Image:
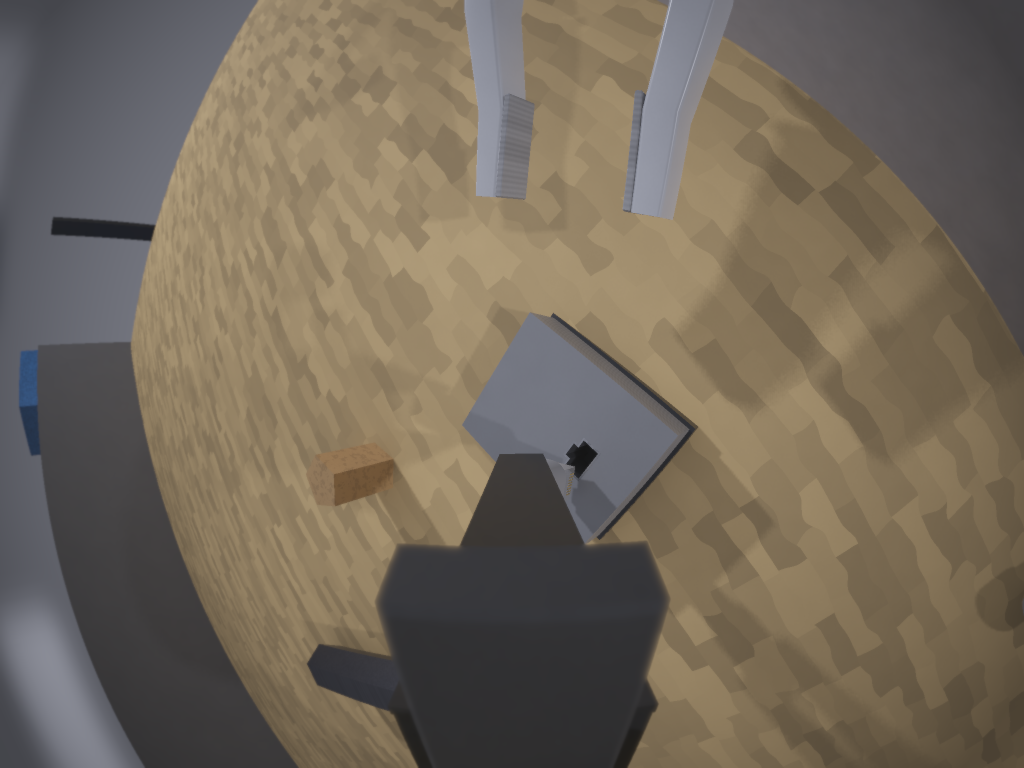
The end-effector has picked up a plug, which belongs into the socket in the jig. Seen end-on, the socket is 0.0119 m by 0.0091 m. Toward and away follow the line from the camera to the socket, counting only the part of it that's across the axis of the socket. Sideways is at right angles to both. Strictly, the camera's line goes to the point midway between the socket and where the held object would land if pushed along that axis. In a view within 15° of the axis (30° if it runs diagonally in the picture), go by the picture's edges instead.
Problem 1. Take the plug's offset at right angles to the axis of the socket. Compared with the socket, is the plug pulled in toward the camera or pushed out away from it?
Pushed out
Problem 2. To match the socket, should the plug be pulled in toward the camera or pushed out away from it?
Pulled in
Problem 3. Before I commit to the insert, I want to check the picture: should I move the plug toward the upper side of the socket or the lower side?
Move it toward the upper side in the picture.
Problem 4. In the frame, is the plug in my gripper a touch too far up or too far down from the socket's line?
down
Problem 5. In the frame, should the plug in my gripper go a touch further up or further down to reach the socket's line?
up
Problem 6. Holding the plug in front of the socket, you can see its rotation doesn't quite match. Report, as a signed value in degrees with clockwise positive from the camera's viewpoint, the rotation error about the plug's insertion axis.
-29.3 degrees
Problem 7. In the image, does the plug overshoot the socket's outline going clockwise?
No.
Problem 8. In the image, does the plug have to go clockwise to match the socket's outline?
Yes.
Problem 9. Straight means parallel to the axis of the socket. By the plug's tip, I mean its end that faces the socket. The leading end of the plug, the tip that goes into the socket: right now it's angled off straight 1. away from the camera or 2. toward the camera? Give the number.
1
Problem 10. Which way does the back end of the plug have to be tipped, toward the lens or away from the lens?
Away from the lens
